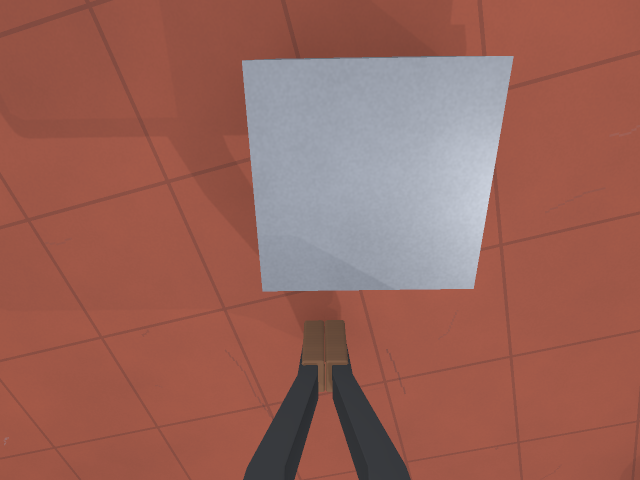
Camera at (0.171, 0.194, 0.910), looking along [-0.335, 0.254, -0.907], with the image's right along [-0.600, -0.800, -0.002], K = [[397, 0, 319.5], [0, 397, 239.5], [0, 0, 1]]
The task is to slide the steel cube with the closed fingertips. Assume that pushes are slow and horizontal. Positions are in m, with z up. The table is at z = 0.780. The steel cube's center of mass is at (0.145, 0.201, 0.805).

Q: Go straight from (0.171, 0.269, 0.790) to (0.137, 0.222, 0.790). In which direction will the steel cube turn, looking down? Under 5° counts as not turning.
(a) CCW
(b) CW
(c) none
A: a

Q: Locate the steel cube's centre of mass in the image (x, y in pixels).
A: (361, 160)
